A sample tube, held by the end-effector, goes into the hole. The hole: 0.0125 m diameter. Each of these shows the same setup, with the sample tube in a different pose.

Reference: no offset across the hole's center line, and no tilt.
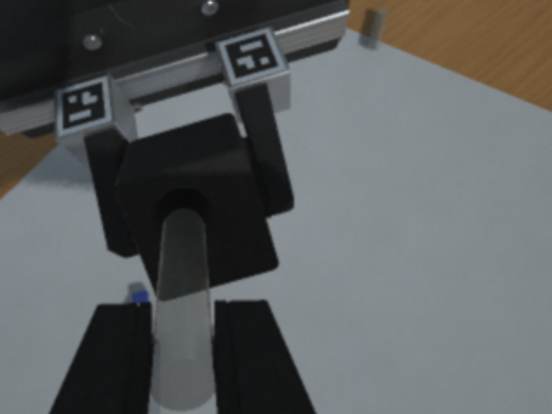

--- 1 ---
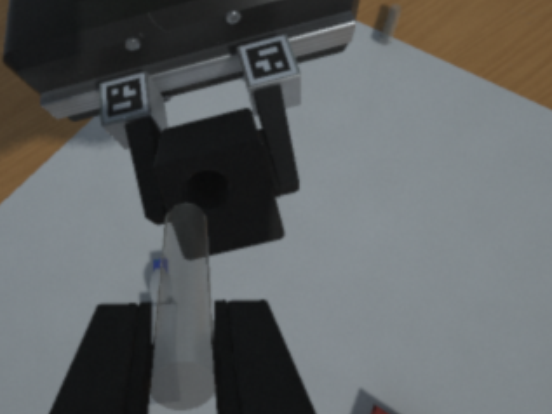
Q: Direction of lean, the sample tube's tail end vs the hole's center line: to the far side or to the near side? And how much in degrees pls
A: 0°
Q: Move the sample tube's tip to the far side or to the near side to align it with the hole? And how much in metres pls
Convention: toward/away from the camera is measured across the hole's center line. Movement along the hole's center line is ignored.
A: Far side, 0.0084 m
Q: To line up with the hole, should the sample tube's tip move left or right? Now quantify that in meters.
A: Right, 0.0052 m
